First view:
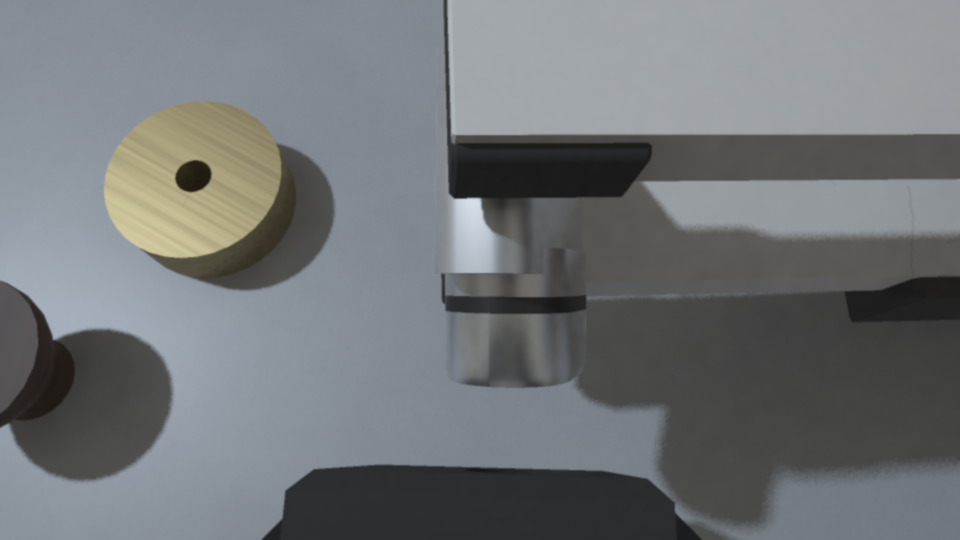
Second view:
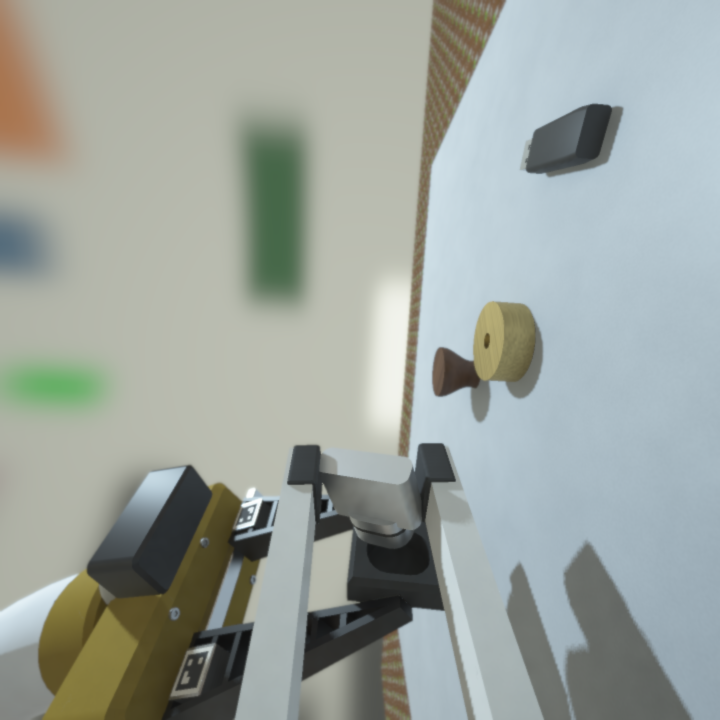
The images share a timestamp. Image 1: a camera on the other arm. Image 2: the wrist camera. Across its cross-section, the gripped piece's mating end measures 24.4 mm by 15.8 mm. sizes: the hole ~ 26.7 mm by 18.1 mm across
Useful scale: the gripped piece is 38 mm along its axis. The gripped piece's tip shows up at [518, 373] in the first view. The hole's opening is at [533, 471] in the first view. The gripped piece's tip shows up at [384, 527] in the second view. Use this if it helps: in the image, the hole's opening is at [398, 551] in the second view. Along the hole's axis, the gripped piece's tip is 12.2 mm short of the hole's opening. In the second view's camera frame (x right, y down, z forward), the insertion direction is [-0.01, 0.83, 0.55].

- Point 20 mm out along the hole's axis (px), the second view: [402, 523]
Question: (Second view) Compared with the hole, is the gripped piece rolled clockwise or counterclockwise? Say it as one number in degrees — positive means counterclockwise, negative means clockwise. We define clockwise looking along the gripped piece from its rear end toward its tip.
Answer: -16
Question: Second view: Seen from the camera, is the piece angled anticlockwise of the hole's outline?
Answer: No
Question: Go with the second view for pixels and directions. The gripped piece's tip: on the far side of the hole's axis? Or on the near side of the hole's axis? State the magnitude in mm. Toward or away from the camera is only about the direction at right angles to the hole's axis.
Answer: 1.6 mm to the far side
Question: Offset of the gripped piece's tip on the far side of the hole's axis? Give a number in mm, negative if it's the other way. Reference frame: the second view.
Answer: 1.6
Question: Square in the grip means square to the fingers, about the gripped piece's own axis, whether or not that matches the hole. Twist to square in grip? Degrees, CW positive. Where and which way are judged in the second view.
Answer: -23°
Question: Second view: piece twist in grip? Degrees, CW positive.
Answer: +23°
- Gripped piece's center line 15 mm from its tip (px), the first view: [519, 258]
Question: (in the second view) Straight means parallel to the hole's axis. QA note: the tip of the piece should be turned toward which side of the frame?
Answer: Left
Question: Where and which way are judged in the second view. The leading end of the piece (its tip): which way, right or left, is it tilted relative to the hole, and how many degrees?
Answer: Right, 15°
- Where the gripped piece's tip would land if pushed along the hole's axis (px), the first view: [517, 472]
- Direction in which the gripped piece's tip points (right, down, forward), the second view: [0.24, 0.82, 0.51]
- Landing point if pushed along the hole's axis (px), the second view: [383, 544]
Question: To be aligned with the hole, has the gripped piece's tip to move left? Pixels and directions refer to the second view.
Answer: No
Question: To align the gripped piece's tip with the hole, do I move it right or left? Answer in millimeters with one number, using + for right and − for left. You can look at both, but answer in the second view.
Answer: 6.6
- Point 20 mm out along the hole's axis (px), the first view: [534, 324]
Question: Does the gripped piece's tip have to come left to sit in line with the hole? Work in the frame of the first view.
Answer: No
